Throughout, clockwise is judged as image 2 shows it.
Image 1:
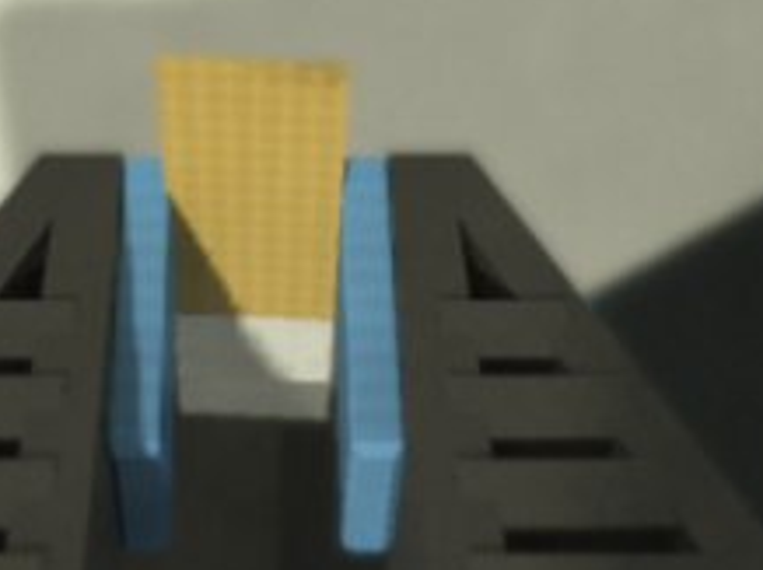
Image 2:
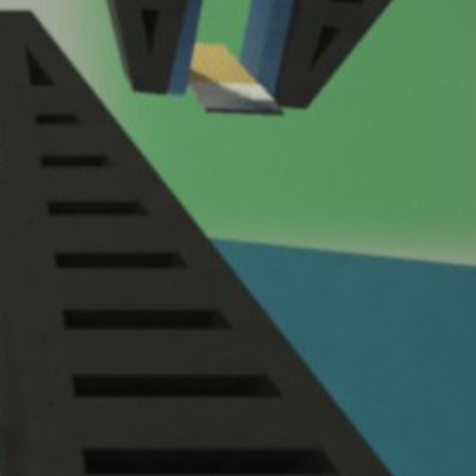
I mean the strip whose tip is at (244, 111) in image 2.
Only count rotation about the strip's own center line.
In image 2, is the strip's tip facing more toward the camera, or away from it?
toward
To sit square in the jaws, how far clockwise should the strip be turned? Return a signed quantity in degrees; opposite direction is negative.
4
